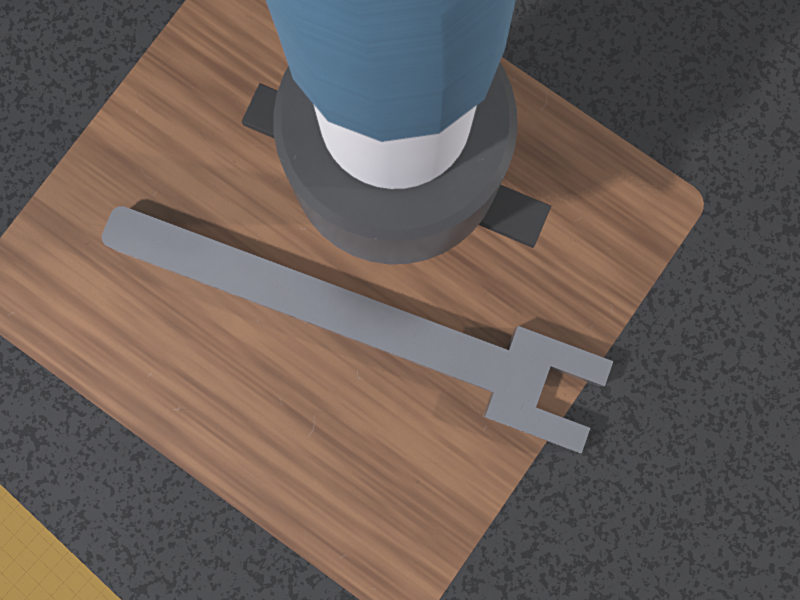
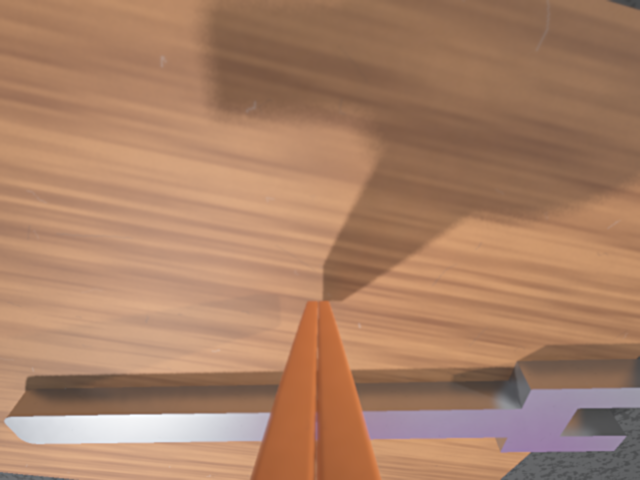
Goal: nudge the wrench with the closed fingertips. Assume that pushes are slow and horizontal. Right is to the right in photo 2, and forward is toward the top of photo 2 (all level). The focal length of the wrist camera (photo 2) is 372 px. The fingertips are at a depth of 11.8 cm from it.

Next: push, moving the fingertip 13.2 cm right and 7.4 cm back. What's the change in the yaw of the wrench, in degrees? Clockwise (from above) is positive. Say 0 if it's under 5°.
17

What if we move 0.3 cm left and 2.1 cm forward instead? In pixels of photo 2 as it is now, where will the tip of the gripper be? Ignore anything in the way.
(308, 266)
